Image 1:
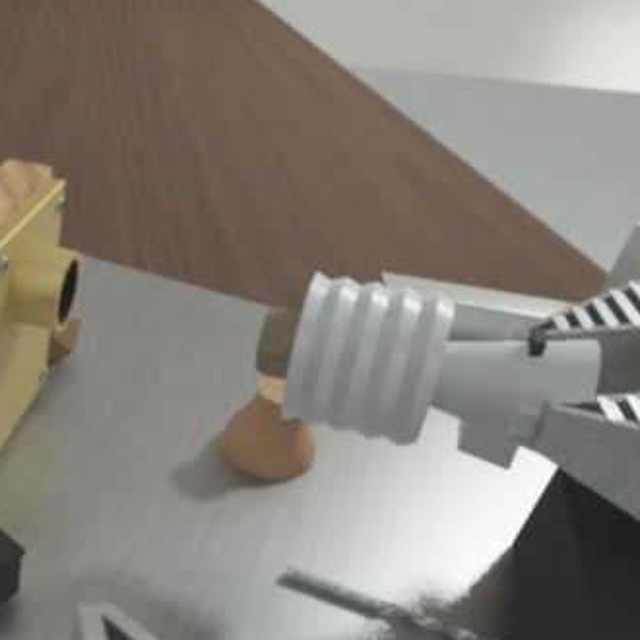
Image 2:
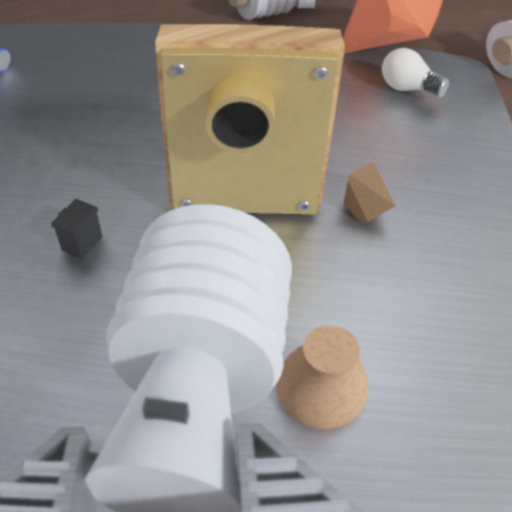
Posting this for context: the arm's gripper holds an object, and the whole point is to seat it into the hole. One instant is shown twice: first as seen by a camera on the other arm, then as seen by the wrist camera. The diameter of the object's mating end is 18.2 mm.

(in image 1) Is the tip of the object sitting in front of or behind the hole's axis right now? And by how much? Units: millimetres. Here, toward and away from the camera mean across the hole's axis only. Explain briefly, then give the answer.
Image 1: tip at [263, 339], hole at [68, 292]
Image 2: tip at [220, 241], hole at [240, 125]
Let g be the gap along the axis, d the offset away from image 1's camera, and s the offset downward in image 1
s ≈ 0.7 mm
In image 1 it looks 52.4 mm out along the axis: 0.97 g + 0.22 d = 52.4
In image 2 it looks -4.2 mm across the axis (right is positive): 0.89 d - 0.45 s = -4.2
Solving: g = 55.0 mm, d = -4.4 mm
Answer: 4.4 mm in front
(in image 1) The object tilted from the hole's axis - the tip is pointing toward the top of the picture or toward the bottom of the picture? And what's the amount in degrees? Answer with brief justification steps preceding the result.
Tip at [263, 339]
50 mm back along its center line: [474, 382]
If it were straight, that would be at [466, 386]
The difference has a component of 5.9 px toward the top of the picture
At about 4.19 px/mm, that's 5.9 / 4.19 = 1.4 mm
Its rear end leans asin(1.4 / 50) = 2° that way, so its tip points toward the bottom of the picture
Answer: 2° down
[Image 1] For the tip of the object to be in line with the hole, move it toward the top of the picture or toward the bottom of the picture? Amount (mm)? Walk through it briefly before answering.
Tip at [263, 339], hole at [68, 292]
Gap along the axis ≈ 54.7 mm
Pushed straight in, it lands at [64, 293]
Its miss has a component of 2.4 px toward the bottom of the picture
Scale that way ≈ 3.62 px/mm
Offset = 2.4 / 3.62 = 0.7 mm
Answer: 0.7 mm up
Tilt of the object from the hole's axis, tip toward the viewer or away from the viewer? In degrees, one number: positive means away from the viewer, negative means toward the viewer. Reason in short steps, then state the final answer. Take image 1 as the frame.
If it were straight, the object would be seen about 91° from end-on
It's seen about 83° from end-on
Its rear end leans 91 - 83 = 8° toward the viewer, so its tip points away from the viewer
Answer: 8
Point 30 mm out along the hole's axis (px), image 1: [172, 316]
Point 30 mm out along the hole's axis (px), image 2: [238, 184]
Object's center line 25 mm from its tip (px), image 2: [203, 313]
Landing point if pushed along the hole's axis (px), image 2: [227, 121]
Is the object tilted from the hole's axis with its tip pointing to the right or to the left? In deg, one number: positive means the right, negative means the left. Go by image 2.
7
